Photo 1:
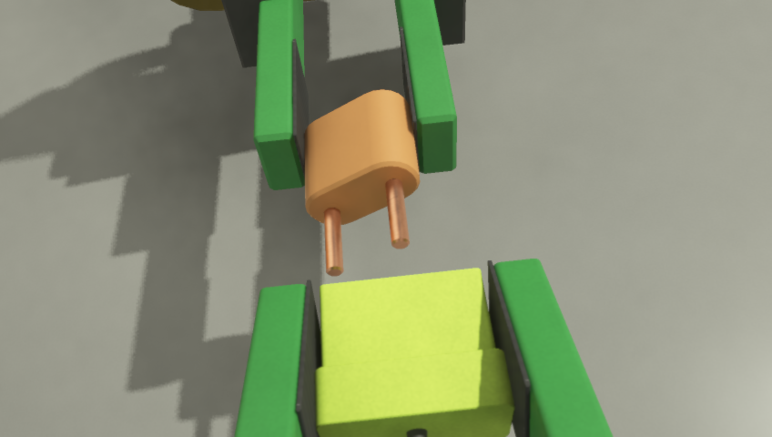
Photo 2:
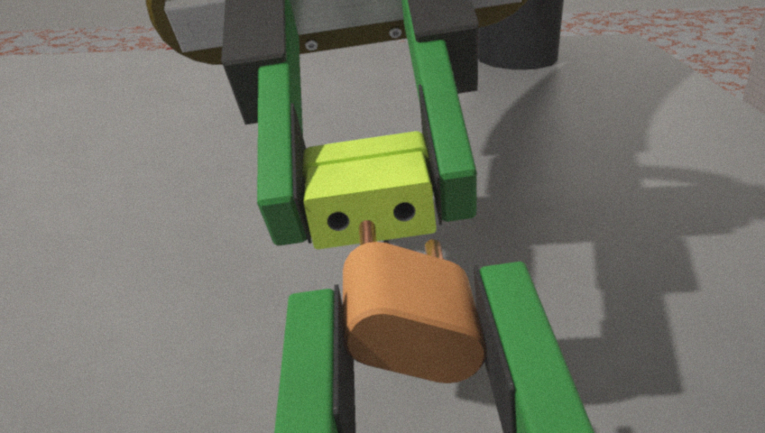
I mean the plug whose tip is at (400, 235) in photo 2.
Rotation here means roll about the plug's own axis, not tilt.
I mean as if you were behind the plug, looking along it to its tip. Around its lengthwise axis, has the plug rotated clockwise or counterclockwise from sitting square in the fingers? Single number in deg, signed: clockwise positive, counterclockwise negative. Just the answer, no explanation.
28

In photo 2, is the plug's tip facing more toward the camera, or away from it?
Away

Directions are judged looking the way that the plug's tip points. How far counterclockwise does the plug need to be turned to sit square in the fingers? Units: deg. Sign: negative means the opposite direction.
28

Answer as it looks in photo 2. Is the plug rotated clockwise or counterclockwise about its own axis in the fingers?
Clockwise
